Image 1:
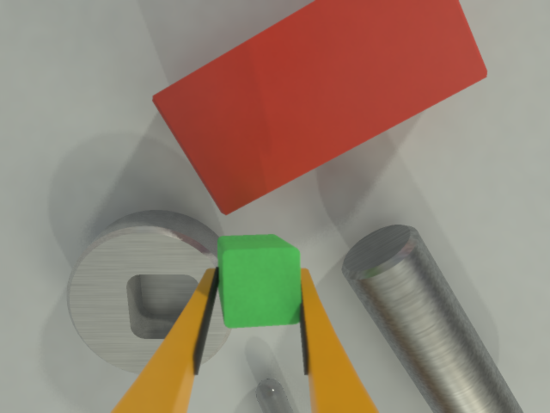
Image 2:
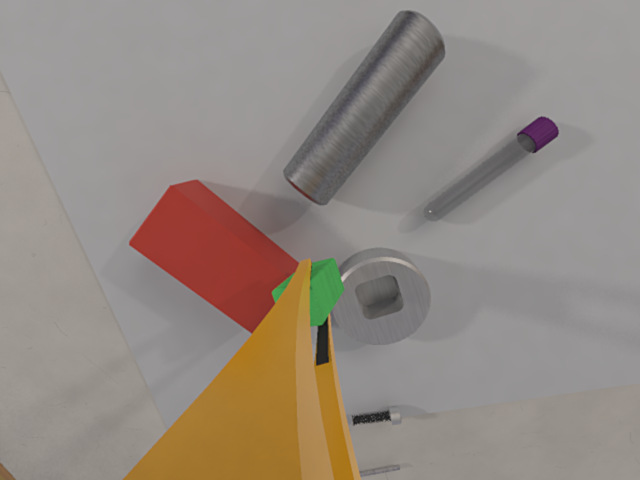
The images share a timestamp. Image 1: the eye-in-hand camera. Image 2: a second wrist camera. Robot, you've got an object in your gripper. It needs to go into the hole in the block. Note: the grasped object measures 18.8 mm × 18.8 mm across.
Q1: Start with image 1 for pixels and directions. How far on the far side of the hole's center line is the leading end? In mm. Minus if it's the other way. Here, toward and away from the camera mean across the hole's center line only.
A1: -32.9
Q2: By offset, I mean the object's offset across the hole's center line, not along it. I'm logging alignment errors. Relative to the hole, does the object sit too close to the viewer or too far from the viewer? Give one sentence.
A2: It sits too close to the viewer.
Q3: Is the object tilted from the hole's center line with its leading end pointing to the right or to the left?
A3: Left
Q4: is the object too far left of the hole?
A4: no
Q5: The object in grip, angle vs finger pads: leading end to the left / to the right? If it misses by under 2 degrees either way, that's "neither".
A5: Left
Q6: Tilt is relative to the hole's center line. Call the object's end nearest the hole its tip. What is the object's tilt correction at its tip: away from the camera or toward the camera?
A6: The tip needs 17.7° toward the camera.
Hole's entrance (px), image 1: [164, 307]
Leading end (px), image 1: [248, 265]
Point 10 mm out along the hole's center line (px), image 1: [158, 322]
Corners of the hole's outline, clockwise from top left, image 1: [125, 274], [199, 274], [202, 338], [131, 338]
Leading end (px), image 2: [323, 277]
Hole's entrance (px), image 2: [379, 297]
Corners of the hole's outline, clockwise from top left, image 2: [352, 285], [394, 272], [405, 309], [365, 321]
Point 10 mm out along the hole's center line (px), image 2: [382, 306]
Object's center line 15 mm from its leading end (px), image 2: [313, 288]
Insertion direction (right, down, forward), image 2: [0.00, -0.31, 0.95]
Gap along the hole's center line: 18.1 mm
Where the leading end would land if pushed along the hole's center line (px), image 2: [323, 264]
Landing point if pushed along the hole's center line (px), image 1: [251, 243]
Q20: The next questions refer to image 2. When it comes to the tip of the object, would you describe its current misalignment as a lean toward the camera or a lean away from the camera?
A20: Away
